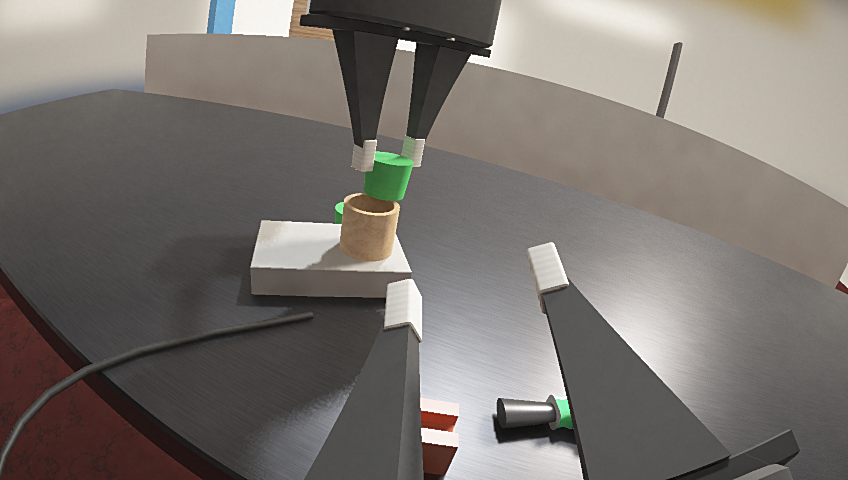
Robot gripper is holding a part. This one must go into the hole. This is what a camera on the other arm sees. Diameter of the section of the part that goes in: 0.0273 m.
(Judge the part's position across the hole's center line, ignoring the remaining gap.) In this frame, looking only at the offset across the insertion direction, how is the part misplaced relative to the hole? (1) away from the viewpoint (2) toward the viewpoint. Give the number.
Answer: 1
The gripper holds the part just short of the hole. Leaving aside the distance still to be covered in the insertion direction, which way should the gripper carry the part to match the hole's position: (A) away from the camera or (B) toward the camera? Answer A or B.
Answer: B
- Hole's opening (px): [371, 203]
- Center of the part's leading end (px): [383, 193]
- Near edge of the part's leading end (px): [382, 199]
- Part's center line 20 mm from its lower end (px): [389, 162]
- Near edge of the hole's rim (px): [370, 212]
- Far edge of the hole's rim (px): [373, 195]
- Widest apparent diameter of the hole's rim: 46 px
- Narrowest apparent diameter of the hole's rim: 17 px
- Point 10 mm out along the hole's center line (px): [374, 188]
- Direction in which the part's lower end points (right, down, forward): [-0.21, 0.89, 0.41]
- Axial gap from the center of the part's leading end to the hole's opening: 2.9 mm
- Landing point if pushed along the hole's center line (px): [382, 197]
